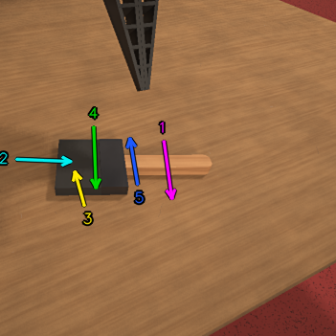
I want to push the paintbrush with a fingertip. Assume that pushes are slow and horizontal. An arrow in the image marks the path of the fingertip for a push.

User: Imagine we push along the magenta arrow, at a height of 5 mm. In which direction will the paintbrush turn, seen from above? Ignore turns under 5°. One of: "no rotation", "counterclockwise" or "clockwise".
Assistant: clockwise
